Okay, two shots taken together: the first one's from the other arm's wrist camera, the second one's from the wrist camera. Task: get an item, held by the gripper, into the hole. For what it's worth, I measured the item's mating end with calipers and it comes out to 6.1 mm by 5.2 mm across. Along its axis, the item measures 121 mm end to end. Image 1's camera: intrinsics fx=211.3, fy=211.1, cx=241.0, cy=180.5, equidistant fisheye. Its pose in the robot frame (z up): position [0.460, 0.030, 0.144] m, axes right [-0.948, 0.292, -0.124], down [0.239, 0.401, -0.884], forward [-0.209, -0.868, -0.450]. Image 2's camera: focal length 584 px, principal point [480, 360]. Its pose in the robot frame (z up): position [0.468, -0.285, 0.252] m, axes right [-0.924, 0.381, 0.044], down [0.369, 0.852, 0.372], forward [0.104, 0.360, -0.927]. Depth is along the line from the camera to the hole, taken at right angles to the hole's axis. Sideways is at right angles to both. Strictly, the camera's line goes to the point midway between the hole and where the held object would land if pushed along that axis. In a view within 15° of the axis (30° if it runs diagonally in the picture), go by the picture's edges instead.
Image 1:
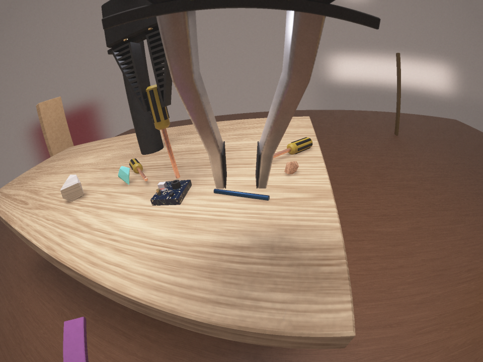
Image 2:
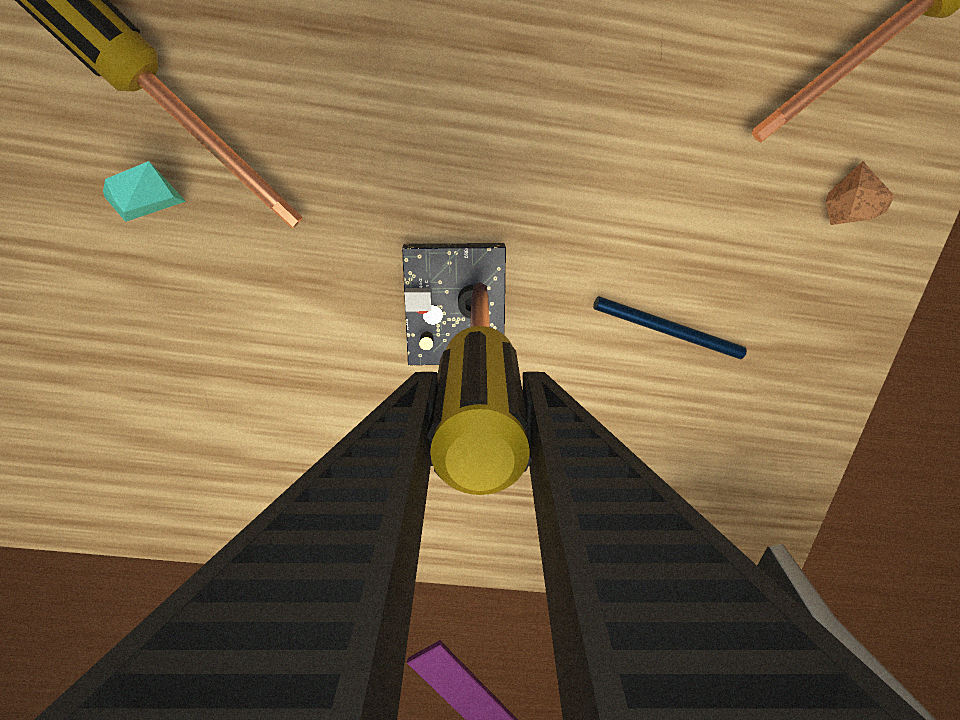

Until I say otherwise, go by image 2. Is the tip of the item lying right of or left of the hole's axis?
right
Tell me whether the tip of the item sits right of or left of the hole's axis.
right
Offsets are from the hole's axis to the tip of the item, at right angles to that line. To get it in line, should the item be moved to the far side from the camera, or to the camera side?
To the far side from the camera, 6.2 mm.
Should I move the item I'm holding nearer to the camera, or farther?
I should move it farther.
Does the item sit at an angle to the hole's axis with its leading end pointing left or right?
right
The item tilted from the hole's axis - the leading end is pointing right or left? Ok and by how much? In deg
right, 3°
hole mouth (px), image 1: [175, 181]
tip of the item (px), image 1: [178, 177]
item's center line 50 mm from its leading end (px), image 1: [167, 141]
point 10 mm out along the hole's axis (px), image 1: [173, 174]
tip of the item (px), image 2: [480, 289]
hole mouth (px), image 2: [472, 304]
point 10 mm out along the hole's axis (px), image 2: [473, 312]
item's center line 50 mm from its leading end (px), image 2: [480, 334]
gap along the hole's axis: 2.4 mm
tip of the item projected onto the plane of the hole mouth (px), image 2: [479, 287]
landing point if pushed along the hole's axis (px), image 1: [178, 179]
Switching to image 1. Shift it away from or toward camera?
Toward
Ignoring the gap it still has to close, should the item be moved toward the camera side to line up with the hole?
Yes
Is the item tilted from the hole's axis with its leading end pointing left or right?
right
